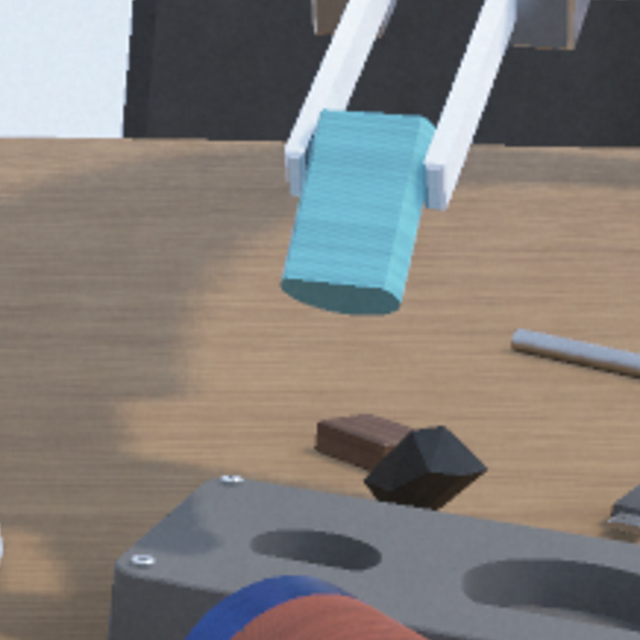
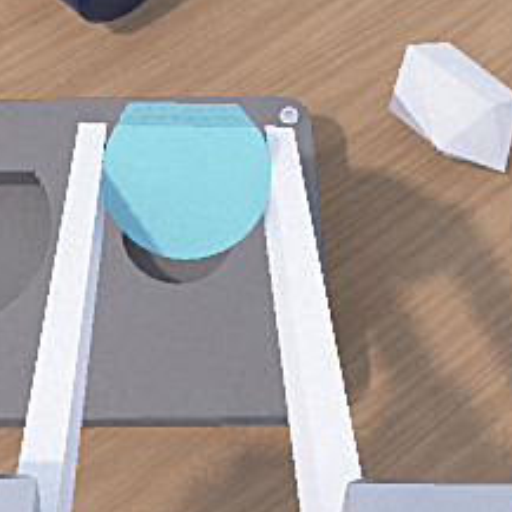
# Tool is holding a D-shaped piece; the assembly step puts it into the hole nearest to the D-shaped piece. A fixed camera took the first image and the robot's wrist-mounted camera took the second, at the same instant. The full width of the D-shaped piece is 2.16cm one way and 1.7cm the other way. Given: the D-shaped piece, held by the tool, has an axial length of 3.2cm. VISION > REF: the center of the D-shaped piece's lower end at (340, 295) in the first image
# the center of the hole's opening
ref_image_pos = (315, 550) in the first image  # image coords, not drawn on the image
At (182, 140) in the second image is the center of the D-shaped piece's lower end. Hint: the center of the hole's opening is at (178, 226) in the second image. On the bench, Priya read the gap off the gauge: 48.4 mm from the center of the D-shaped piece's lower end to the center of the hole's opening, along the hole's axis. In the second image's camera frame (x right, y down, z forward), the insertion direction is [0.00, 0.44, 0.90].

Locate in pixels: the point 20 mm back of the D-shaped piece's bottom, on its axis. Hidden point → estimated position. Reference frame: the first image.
(363, 190)
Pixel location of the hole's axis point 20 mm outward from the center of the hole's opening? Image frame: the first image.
(327, 447)
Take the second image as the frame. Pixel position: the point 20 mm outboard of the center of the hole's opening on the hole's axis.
(177, 197)
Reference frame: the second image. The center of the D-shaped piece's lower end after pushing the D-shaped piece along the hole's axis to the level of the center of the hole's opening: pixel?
(183, 225)
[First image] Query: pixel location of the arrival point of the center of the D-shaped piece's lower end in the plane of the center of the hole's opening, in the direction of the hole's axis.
(308, 549)
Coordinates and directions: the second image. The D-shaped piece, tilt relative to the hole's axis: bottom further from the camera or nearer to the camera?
further
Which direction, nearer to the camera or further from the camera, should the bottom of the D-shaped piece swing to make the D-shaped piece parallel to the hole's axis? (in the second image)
nearer
